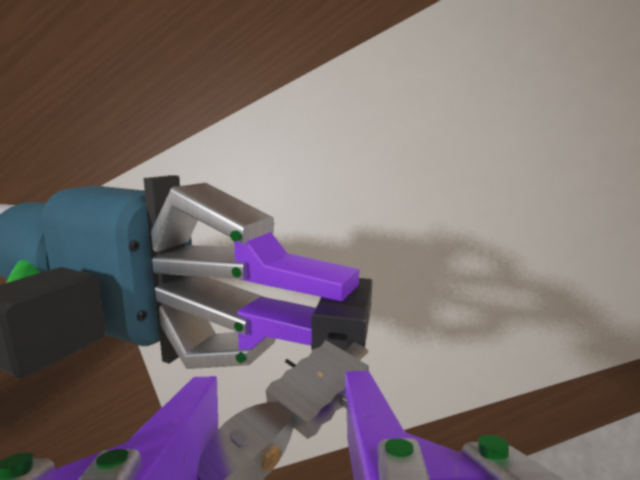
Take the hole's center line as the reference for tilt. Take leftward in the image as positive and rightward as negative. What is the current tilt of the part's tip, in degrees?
-29.0°
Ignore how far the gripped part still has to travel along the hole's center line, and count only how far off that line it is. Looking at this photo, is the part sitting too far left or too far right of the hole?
It's sitting too far right.
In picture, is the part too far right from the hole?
Yes
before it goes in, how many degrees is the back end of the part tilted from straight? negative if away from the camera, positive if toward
-16.3°
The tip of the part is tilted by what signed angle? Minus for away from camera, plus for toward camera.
+16.3°
